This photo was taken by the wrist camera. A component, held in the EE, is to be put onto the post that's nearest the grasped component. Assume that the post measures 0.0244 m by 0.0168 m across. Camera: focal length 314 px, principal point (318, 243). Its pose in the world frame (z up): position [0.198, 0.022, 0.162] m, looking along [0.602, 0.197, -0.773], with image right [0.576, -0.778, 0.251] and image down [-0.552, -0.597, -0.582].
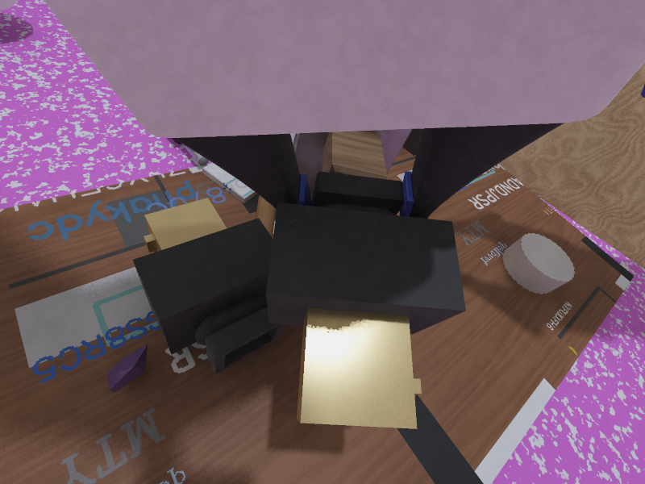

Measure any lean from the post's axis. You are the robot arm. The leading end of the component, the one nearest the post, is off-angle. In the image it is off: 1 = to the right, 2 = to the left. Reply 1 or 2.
1

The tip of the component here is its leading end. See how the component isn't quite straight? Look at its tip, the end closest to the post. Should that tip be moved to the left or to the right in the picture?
Left

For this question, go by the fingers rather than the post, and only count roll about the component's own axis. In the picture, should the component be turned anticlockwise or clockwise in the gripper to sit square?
anticlockwise

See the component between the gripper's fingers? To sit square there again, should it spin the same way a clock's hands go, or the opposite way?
It should spin the opposite way to a clock's hands, by 13°.

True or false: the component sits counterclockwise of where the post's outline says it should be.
True.

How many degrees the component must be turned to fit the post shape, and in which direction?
7° clockwise

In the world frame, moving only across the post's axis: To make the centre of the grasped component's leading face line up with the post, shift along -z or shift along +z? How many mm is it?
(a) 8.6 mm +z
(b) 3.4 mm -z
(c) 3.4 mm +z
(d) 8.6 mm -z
b

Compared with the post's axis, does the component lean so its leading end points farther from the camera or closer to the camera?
closer

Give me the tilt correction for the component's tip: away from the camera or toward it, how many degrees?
Away from the camera, 11°

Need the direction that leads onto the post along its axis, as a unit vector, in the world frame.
[0.82, 0.57, 0.00]

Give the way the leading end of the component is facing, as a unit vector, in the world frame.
[0.79, 0.58, 0.20]

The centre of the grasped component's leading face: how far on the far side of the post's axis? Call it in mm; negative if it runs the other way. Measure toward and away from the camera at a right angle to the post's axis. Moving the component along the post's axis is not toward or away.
-3.7

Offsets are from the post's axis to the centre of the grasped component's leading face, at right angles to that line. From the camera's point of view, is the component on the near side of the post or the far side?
The near side.
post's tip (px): (353, 188)
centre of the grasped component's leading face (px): (353, 195)
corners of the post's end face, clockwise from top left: (335, 171), (381, 182), (369, 202), (327, 193)
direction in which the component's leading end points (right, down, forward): [0.05, -0.90, 0.44]
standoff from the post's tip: 8.2 mm
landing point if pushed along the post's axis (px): (352, 181)
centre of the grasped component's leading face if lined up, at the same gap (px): (354, 201)
